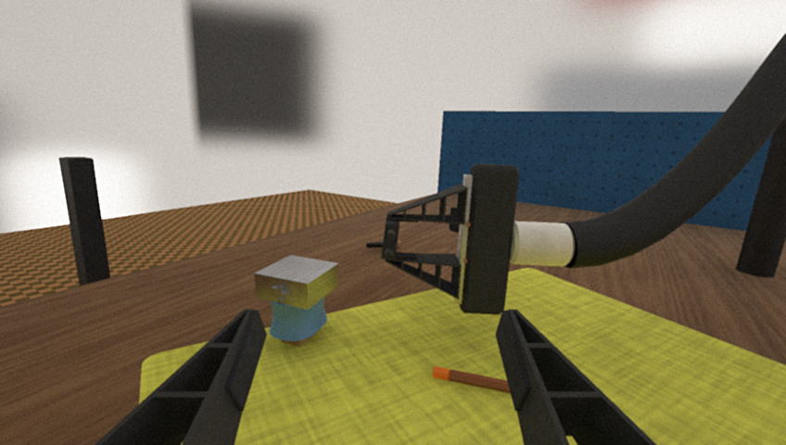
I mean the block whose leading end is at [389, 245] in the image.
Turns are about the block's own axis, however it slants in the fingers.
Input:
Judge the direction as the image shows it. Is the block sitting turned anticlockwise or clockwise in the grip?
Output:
Clockwise

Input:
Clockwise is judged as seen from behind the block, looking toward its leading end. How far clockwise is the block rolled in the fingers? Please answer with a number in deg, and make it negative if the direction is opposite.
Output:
-5

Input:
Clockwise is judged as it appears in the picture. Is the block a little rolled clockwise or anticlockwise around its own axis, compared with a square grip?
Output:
Clockwise

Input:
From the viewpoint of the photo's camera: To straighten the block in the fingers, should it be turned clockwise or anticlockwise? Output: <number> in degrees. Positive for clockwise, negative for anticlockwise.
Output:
-5

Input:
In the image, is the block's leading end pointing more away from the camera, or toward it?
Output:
Toward
